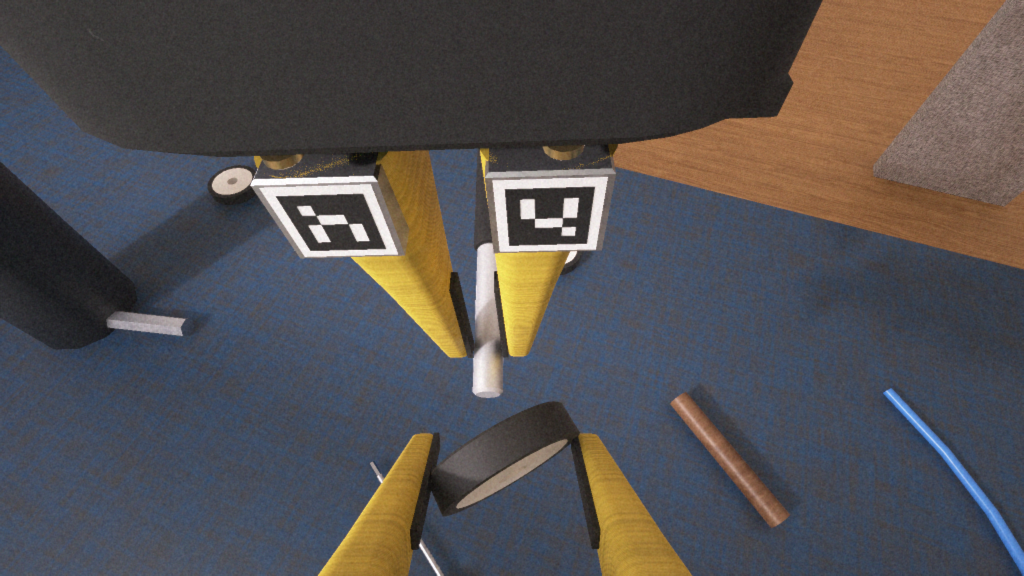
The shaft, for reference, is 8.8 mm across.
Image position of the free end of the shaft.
(487, 394)
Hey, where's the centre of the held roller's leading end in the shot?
(496, 441)
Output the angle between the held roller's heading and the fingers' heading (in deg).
50.4°
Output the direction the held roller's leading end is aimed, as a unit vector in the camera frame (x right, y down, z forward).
[-0.49, -0.77, 0.42]
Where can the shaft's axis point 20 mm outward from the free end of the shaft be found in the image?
(486, 468)
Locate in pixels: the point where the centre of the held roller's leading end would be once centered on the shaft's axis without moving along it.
(486, 438)
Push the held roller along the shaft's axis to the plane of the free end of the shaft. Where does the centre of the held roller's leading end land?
(497, 398)
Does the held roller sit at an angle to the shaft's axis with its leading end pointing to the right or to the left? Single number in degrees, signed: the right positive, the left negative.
-29.0
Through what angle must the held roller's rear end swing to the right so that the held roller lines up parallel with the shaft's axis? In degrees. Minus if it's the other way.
-29.0
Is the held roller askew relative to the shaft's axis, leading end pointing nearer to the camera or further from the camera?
Further
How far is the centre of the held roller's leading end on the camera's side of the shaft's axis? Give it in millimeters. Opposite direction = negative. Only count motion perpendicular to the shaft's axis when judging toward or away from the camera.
-5
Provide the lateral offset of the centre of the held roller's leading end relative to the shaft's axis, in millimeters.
5 mm
